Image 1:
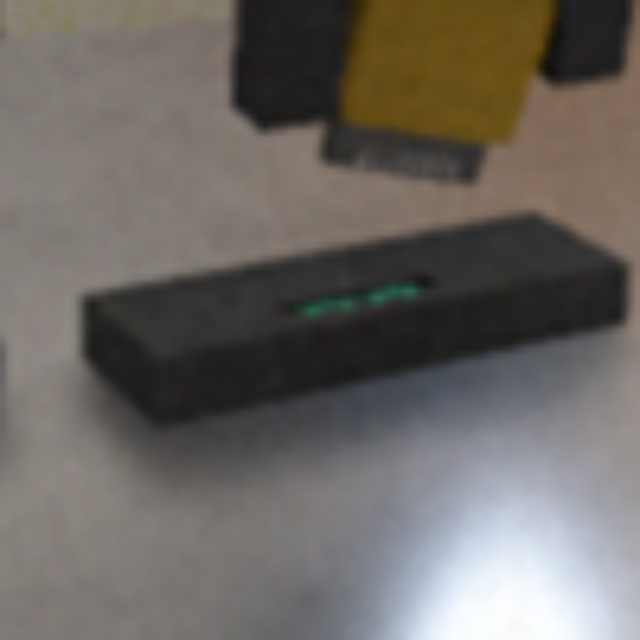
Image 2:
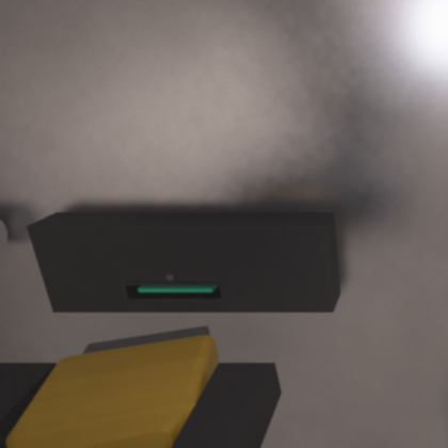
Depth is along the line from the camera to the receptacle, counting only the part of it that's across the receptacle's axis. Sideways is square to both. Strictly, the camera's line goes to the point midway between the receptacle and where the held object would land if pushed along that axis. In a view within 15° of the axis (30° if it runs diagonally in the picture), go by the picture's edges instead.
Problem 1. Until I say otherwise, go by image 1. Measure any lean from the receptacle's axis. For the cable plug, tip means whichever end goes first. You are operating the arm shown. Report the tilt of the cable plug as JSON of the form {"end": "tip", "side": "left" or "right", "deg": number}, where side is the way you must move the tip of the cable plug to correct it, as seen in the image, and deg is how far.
{"end": "tip", "side": "right", "deg": 15}

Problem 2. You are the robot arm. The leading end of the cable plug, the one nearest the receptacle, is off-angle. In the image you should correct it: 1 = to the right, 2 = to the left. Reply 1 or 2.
1

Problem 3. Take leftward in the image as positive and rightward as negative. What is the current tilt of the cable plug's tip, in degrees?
15°

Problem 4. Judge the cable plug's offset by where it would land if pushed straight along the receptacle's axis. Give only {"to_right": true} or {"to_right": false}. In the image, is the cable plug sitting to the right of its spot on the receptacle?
{"to_right": true}

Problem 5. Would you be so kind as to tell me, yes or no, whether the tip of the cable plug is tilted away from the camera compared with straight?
No

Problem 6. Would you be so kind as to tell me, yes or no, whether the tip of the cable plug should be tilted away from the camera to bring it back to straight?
Yes

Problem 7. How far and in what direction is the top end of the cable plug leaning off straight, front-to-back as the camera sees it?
6° away from the camera
